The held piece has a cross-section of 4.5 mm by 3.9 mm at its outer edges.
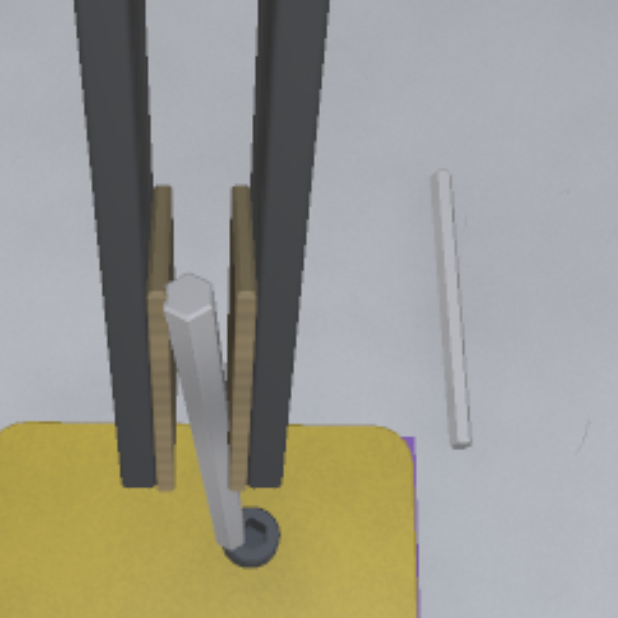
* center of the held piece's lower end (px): (230, 536)
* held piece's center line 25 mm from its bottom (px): (218, 466)
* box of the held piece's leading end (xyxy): [217, 522, 244, 550]
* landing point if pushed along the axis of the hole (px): (230, 539)
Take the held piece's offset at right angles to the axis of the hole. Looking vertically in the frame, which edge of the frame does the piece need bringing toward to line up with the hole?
The top edge
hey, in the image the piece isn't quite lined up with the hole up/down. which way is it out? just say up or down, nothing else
down
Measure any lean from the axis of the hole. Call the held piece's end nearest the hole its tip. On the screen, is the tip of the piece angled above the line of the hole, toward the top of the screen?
No
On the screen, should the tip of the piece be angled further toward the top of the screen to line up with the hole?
Yes
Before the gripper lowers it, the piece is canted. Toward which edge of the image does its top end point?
Left
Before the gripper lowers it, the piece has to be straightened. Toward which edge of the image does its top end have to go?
Right
